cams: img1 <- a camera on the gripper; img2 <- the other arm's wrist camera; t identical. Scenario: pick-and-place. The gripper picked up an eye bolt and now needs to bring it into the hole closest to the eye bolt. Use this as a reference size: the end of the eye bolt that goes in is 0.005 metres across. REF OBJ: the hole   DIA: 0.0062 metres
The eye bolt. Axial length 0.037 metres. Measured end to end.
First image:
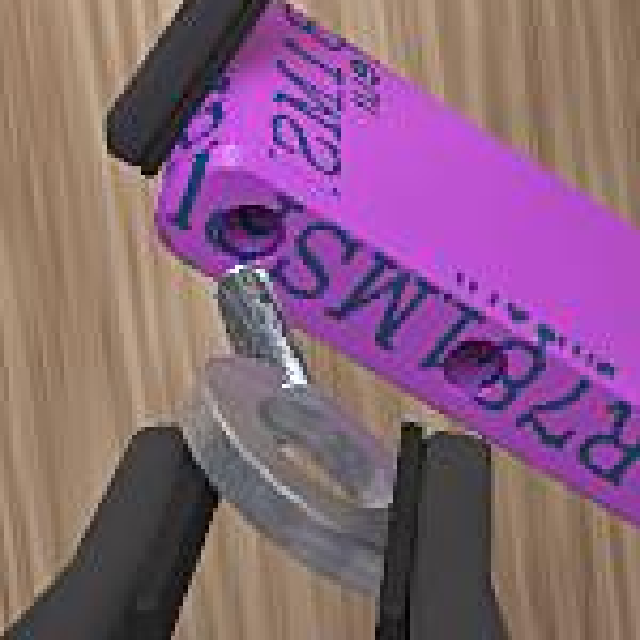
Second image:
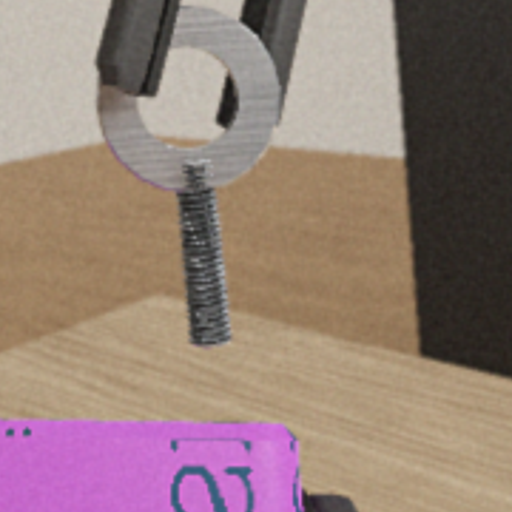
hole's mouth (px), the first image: (250, 234)
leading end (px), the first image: (243, 290)
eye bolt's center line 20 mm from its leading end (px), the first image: (291, 415)
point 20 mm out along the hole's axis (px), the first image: (232, 391)
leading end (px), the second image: (210, 342)
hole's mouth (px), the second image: (211, 422)
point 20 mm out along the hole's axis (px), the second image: (204, 232)
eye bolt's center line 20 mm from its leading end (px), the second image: (192, 159)
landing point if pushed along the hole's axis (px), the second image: (213, 422)
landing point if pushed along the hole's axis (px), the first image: (250, 232)
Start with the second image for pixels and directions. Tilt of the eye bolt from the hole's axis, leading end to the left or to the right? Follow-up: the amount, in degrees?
right, 4°
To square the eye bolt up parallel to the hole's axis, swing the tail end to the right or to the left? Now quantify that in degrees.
right, 4°
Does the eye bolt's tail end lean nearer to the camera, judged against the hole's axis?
yes
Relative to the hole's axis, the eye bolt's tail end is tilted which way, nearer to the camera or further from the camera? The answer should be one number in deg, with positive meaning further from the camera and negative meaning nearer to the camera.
-18
